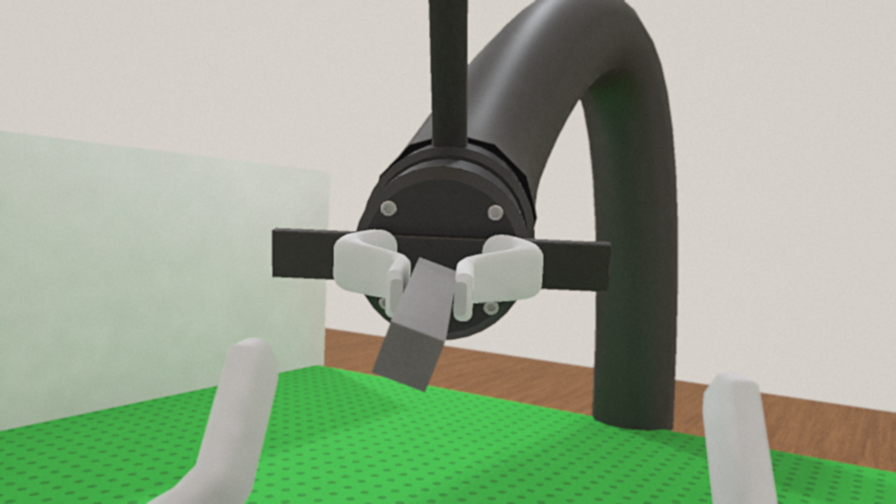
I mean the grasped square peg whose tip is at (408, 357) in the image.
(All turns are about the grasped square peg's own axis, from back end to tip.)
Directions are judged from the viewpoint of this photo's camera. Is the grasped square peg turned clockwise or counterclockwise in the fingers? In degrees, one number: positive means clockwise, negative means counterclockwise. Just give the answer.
+19
